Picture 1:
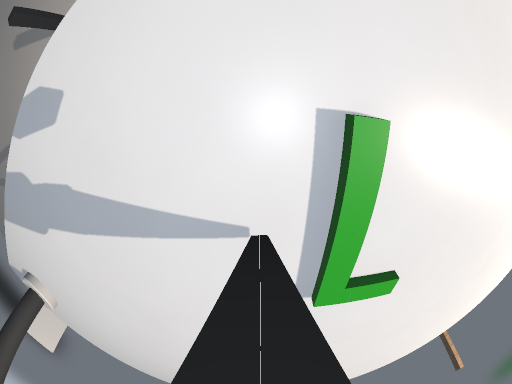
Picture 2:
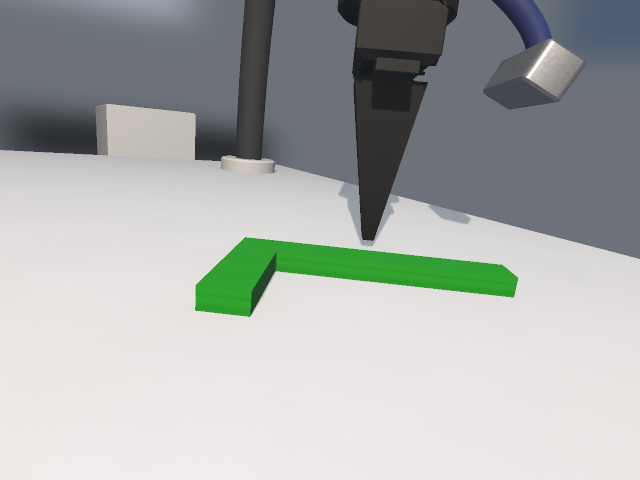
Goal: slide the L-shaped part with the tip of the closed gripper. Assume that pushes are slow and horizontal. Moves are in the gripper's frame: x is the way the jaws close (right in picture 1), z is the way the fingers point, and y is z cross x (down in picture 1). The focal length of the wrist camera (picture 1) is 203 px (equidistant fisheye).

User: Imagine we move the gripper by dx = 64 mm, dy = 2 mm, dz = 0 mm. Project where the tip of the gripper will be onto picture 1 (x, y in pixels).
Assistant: (360, 237)

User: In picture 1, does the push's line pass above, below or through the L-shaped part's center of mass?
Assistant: Above it

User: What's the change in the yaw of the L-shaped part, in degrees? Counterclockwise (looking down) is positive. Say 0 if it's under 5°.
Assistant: -13
